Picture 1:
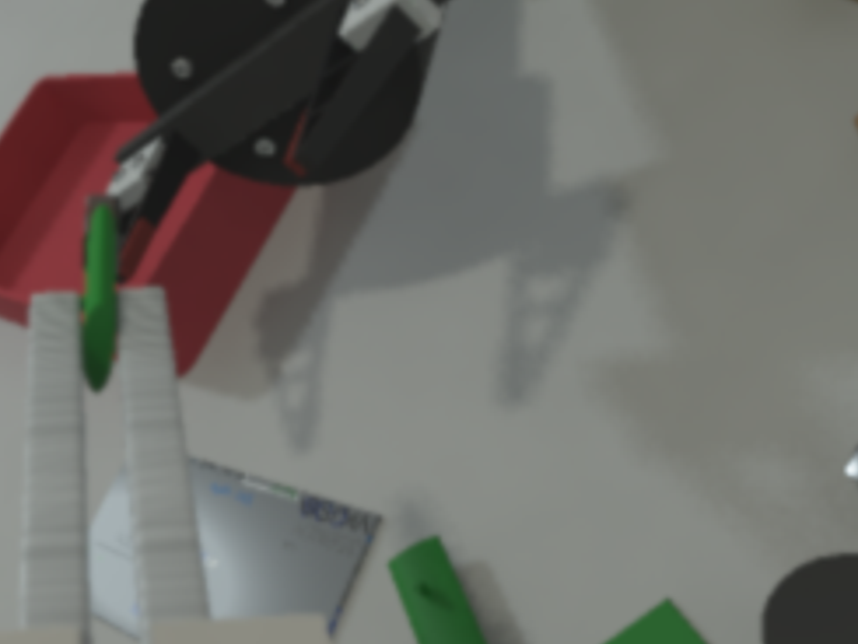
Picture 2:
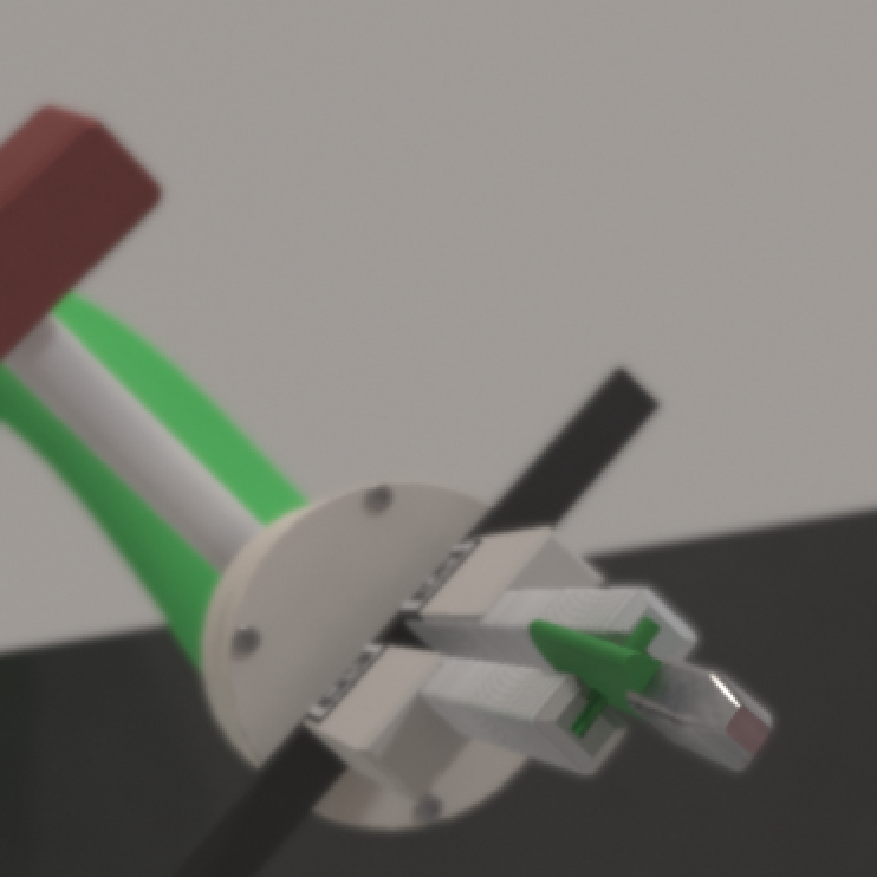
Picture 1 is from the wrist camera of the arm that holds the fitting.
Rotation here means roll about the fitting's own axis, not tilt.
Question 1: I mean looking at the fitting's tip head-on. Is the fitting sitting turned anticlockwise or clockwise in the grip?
anticlockwise

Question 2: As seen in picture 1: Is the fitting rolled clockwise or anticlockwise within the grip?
clockwise

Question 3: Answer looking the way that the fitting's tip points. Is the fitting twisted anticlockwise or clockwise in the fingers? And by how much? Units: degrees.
clockwise, 4°

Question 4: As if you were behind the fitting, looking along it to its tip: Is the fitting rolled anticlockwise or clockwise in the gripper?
clockwise
